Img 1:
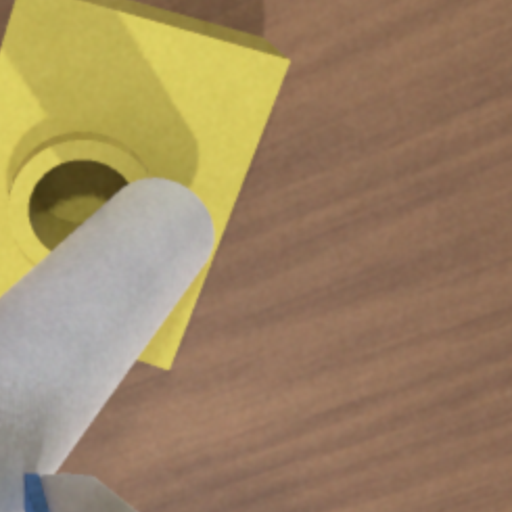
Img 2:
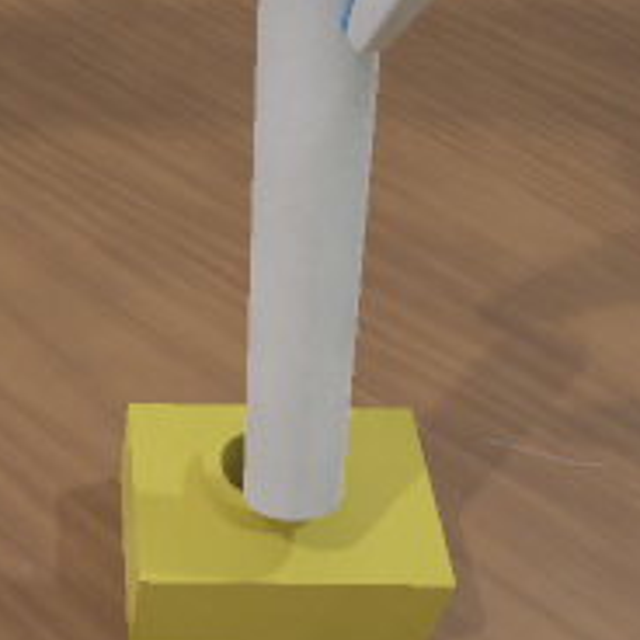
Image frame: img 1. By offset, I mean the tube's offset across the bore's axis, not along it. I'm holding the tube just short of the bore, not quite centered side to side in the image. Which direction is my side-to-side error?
Rightward.
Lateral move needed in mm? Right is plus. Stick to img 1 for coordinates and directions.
-13 mm
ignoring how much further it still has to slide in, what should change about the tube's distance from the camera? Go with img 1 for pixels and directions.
make it closer
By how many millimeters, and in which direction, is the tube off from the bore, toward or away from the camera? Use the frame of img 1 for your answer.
4 mm away from the camera
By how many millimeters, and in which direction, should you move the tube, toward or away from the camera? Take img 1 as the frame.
4 mm toward the camera
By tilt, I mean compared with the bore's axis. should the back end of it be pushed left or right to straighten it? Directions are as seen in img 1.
right
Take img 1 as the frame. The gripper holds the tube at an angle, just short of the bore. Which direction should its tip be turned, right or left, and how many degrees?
Left, 19.8 degrees
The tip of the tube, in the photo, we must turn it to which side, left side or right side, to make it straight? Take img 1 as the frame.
left
